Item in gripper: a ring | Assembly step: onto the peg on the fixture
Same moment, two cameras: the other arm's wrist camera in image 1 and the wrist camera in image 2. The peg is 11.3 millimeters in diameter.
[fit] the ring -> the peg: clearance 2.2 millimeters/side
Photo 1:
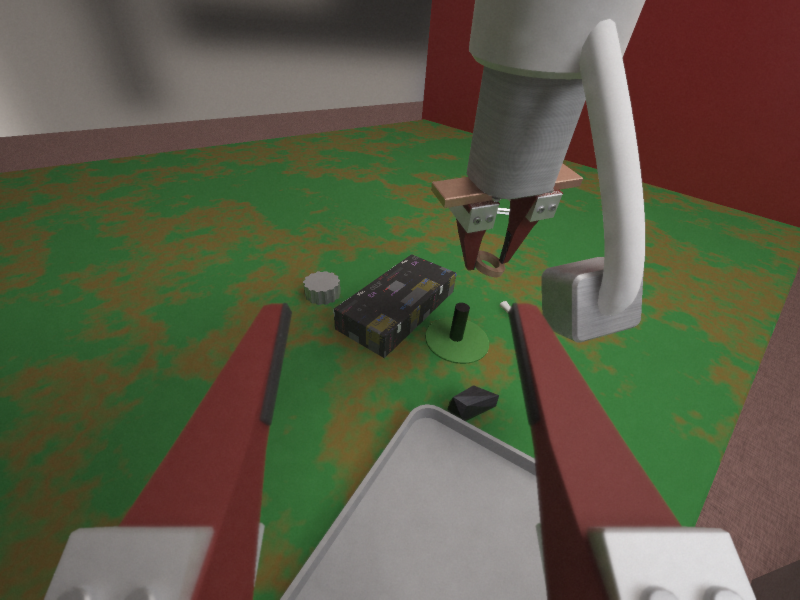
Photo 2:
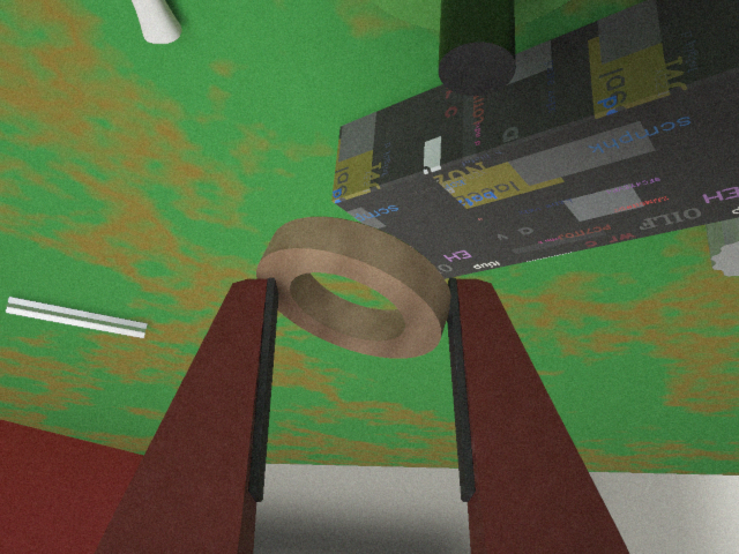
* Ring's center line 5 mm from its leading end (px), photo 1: x=489, y=261
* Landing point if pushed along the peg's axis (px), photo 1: x=477, y=301
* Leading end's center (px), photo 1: x=486, y=266
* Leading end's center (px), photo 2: x=359, y=276
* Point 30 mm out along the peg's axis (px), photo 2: x=474, y=252
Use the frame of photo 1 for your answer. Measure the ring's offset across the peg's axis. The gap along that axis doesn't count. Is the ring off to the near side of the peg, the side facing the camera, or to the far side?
far
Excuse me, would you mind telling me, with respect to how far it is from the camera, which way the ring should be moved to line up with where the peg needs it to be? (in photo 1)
Nearer the camera
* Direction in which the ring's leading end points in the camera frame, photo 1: [-0.33, 0.72, 0.61]
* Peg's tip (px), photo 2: x=476, y=70
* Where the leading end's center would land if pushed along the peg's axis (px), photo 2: x=377, y=78
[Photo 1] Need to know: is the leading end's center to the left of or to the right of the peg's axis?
Right
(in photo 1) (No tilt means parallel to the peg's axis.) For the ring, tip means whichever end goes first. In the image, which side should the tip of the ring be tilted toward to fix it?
Right
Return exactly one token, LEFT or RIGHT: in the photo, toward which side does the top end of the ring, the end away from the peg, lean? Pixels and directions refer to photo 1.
RIGHT
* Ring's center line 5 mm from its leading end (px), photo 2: x=346, y=308
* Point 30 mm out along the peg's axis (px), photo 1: x=469, y=275
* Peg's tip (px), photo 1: x=462, y=307
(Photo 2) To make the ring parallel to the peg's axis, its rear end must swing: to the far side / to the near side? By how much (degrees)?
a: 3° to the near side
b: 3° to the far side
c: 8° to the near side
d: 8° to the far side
d
